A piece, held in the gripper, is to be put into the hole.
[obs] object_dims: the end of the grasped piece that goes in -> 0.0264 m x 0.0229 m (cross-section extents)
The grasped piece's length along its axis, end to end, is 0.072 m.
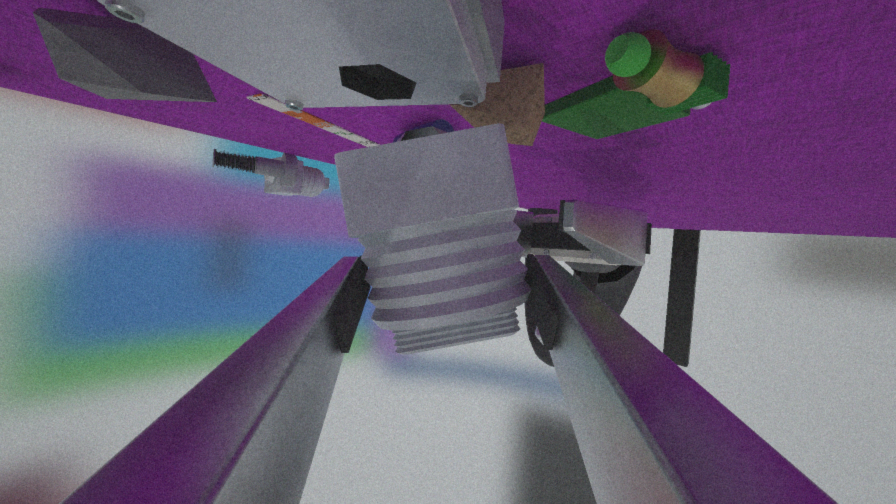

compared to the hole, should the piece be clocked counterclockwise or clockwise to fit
counterclockwise
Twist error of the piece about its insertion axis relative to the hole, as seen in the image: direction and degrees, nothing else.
clockwise 14°
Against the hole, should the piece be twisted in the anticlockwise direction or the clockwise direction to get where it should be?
anticlockwise
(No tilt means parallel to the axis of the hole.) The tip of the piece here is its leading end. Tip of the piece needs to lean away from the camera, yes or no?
No
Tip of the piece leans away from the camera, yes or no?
Yes
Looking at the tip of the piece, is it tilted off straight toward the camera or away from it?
Away
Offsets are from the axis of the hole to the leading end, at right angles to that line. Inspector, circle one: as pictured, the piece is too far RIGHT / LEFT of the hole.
Right
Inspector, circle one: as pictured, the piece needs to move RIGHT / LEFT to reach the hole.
Left
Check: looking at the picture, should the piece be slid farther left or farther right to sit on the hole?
Farther left
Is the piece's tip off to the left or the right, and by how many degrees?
The left, 14°
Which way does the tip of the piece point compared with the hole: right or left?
Left
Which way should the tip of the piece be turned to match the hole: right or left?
Right
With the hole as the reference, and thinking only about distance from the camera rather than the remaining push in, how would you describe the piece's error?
Further from the camera than the target
